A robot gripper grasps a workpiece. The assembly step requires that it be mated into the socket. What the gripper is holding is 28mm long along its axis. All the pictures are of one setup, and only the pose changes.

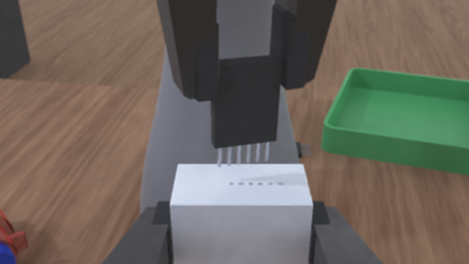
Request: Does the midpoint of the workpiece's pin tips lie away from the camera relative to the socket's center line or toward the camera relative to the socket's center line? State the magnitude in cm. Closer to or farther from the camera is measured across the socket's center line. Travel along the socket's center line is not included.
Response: away, 0.39 cm
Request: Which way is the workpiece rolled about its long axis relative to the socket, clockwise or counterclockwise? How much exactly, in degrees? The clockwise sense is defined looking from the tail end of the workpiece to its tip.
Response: counterclockwise, 17 deg

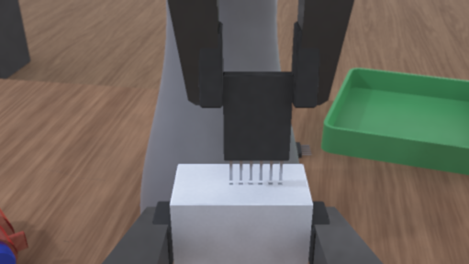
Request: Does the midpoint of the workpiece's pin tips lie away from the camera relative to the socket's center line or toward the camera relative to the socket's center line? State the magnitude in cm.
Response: 0.00 cm
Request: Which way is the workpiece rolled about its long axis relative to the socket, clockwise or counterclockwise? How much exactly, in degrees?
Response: 0 deg

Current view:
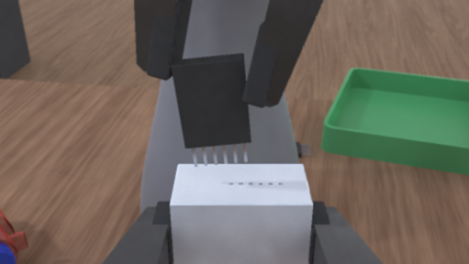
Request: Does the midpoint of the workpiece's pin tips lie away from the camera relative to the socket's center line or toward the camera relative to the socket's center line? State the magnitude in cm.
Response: away, 0.05 cm
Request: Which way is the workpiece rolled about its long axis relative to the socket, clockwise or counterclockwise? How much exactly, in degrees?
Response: counterclockwise, 1 deg

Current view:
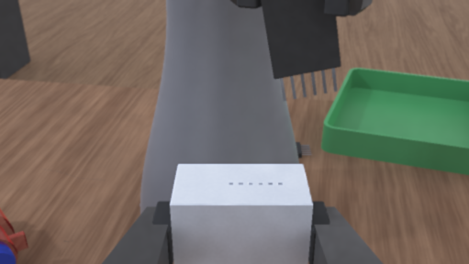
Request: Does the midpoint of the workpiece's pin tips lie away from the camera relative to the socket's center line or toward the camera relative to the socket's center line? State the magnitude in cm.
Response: away, 0.84 cm
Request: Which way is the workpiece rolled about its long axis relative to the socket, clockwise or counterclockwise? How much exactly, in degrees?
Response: clockwise, 2 deg

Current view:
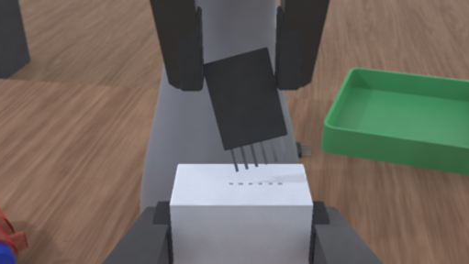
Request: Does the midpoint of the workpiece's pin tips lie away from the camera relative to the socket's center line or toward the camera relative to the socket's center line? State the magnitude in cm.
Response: away, 0.09 cm
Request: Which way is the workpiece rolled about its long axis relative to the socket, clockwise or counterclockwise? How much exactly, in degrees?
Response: counterclockwise, 1 deg

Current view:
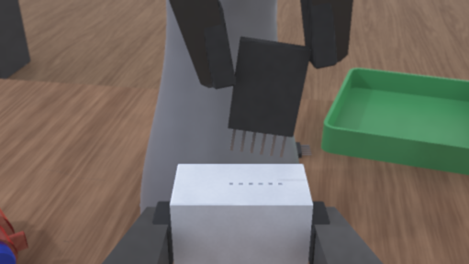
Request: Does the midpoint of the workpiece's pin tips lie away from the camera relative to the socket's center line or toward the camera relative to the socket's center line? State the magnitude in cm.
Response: away, 0.20 cm
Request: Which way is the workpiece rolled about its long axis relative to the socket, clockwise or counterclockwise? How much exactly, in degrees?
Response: clockwise, 1 deg

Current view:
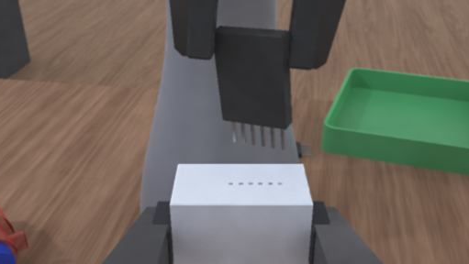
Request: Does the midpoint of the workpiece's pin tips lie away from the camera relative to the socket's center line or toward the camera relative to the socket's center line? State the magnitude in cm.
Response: toward, 0.38 cm
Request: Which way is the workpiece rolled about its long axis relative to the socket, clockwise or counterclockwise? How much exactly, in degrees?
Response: clockwise, 27 deg

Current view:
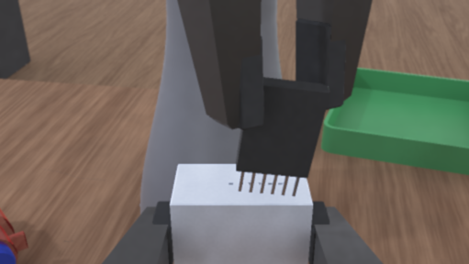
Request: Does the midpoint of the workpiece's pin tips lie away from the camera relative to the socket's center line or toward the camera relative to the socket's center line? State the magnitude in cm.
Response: toward, 1.35 cm
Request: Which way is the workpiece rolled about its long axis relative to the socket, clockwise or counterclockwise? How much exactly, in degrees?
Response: counterclockwise, 2 deg
